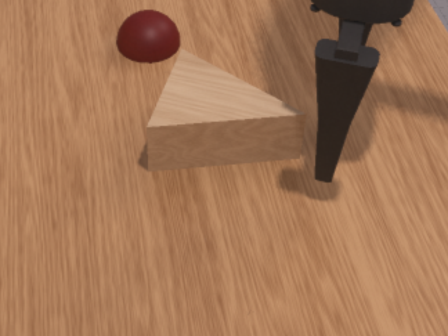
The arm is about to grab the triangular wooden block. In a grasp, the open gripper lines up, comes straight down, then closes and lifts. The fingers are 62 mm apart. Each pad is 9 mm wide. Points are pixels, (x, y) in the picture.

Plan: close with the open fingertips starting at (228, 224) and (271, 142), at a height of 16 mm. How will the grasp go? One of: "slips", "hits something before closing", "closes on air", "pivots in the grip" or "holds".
hits something before closing
